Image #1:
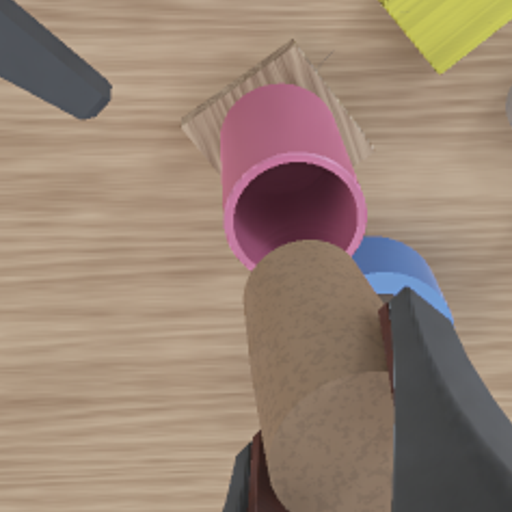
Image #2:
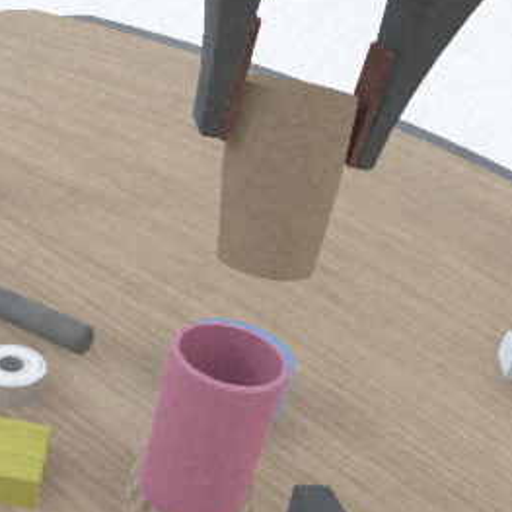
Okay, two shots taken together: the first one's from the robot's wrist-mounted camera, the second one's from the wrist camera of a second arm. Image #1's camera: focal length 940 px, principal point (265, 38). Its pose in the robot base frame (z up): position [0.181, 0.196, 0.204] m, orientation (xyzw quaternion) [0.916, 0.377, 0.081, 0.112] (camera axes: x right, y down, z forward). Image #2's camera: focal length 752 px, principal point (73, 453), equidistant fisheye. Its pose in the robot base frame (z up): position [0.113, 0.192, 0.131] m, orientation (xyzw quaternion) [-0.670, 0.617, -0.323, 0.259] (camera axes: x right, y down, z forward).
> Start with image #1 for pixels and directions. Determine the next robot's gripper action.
Tilt the gripped plug's back end 5.5 deg left and 3.0 deg closer to the camera, pivoting on its tip. Shift the gripped plug 1.2 mm right and 1.7 mm closer to the camera. Then guide it straight in.
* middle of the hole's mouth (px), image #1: (295, 220)
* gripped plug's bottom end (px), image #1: (303, 294)
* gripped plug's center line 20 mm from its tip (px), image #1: (332, 371)
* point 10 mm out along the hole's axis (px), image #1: (301, 246)
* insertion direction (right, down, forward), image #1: [-0.06, -0.27, 0.96]
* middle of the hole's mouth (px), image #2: (231, 353)
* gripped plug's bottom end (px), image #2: (265, 261)
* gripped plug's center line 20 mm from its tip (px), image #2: (282, 167)
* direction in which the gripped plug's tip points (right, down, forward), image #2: [-0.07, 0.81, 0.58]
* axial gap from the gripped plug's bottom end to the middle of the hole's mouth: 22.5 mm
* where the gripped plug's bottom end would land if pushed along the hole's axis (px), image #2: (239, 353)
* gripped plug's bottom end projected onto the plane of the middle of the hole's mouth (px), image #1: (291, 229)

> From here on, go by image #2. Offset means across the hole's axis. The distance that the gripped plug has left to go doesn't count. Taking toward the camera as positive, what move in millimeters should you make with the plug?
1.3 mm

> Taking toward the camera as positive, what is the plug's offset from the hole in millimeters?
-1.3 mm

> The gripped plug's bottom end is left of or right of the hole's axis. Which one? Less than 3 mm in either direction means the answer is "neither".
neither

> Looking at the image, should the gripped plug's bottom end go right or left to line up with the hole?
left
